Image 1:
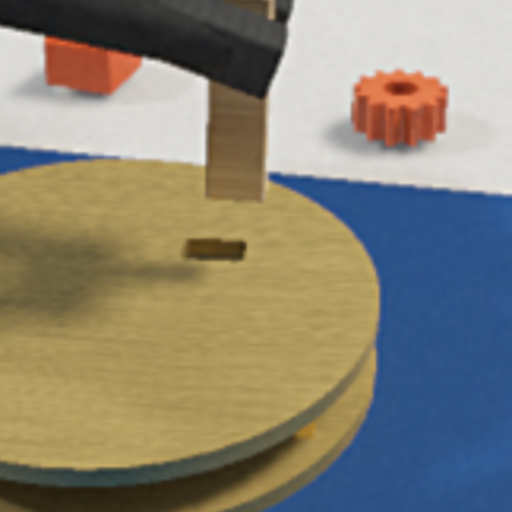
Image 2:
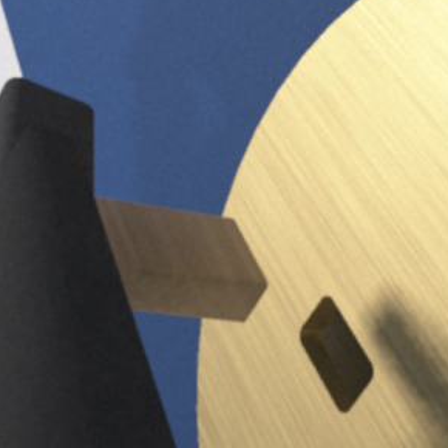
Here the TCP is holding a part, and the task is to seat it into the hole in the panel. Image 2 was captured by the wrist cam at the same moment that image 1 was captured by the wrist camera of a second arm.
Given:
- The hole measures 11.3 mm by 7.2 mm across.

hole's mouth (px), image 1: [214, 249]
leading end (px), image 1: [236, 193]
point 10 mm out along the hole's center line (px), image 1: [213, 200]
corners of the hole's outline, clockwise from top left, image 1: [185, 237], [247, 240], [243, 262], [179, 259]
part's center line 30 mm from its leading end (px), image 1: [240, 23]
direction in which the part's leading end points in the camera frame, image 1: [-0.01, 0.92, 0.40]
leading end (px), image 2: [239, 269]
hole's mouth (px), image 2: [335, 352]
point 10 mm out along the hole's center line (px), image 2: [266, 346]
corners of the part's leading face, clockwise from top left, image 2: [234, 215], [271, 285], [244, 325], [209, 254]
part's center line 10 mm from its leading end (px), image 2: [161, 258]
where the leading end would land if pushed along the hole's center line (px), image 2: [341, 282]
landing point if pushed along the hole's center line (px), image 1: [236, 268]
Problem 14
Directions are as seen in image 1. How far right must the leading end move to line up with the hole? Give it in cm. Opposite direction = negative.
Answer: -0.4
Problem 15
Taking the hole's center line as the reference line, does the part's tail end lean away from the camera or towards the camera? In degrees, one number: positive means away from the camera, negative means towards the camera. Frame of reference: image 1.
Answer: 1
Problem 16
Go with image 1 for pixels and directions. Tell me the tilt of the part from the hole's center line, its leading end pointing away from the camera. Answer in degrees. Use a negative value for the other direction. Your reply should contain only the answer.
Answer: -1
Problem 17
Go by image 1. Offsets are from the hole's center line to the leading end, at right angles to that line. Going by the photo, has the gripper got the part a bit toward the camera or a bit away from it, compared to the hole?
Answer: A bit toward the camera, 6 mm.
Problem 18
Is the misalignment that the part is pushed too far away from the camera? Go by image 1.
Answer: No
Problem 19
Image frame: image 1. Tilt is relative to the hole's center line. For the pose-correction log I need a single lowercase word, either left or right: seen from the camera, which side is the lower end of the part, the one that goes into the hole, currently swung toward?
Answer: left
